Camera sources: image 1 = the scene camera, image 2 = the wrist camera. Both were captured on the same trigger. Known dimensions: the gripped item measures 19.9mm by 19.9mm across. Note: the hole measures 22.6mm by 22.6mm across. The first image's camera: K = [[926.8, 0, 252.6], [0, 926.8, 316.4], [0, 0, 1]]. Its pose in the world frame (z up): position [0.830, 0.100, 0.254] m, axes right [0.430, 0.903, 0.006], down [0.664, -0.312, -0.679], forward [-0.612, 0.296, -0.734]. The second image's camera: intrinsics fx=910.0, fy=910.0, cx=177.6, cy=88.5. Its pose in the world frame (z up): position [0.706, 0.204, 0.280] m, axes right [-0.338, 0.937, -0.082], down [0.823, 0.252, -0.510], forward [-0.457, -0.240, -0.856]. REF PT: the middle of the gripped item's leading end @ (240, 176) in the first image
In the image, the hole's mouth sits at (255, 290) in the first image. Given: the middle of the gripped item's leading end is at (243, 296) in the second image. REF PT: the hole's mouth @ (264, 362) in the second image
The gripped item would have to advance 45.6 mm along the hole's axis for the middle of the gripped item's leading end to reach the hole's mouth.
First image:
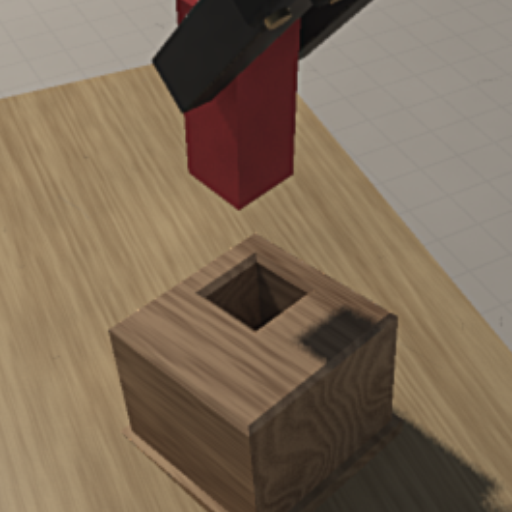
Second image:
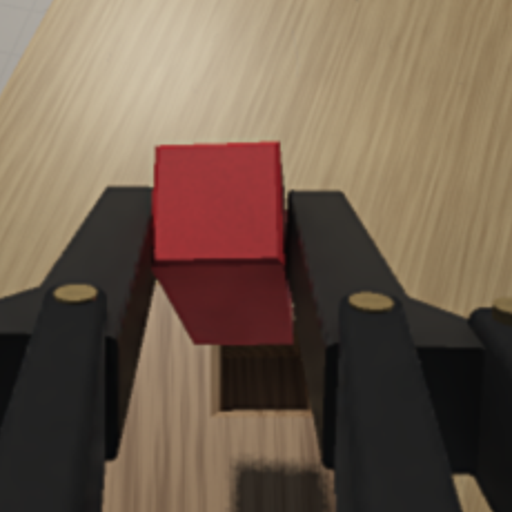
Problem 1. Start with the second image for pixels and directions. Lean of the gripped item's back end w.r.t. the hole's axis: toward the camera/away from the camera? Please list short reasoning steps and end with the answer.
If it were straight, the gripped item would be seen about 23° from end-on
It's seen about 16° from end-on
Its back end leans 23 - 16 = 7° toward the camera, so its leading end points away from the camera
Final answer: toward

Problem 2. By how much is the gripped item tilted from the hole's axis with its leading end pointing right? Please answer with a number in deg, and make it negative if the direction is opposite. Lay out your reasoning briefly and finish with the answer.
Leading end at (243, 296)
50 mm back along its center line: (219, 211)
If it were straight, that would be at (235, 171)
The difference has a component of 17.6 px left
At about 6.28 px/mm, that's 17.6 / 6.28 = 2.8 mm
Its back end leans asin(2.8 / 50) = 3° that way, so its leading end points right
Final answer: 3

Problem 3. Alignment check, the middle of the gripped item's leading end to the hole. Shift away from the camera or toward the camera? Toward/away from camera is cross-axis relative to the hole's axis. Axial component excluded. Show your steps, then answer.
The second image: leading end at (243, 296), hole at (264, 362)
The first image: leading end at (240, 176), hole at (255, 290)
Let g be the gap along the axis, d the offset away from the second image's camera, and s the offset to the right in the second image
s ≈ -4.3 mm
In the second image it looks 12.9 mm out along the axis: 0.33 g + 0.94 d + 0.03 s = 12.9
In the first image it looks 31.0 mm out along the axis: 0.75 g + 0.5 d + 0.45 s = 31.0
Solving: g = 45.3 mm, d = -2.0 mm
Final answer: away

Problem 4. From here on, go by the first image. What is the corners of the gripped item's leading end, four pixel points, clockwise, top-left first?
(192, 175), (242, 144), (288, 177), (239, 210)

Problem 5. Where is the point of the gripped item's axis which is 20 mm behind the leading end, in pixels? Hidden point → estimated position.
(239, 117)

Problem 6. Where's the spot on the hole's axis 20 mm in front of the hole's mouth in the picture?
(252, 239)

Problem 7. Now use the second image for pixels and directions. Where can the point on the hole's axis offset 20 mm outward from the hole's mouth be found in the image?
(264, 332)

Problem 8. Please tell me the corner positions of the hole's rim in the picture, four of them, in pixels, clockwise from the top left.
(218, 318), (307, 317), (313, 408), (219, 408)

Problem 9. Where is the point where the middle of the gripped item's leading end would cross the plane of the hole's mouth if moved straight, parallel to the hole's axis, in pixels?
(247, 370)

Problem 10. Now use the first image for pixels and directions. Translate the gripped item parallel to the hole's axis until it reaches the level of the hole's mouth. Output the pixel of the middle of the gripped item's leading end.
(250, 300)

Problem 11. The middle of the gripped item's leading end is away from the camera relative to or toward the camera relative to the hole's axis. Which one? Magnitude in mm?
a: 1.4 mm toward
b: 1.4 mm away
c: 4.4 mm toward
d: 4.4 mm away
c

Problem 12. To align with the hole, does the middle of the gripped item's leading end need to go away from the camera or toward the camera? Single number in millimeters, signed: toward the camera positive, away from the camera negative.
-4.4

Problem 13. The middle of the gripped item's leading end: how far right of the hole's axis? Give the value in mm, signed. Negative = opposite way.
-1.8
